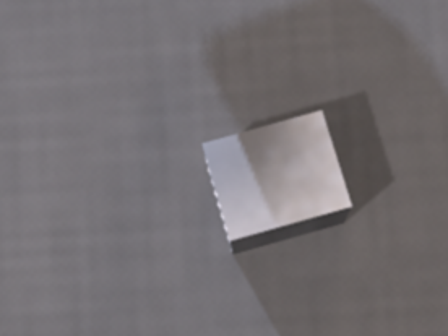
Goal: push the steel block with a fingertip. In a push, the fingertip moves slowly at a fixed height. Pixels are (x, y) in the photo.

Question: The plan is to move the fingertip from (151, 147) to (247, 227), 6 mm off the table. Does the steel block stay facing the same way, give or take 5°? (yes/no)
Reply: no
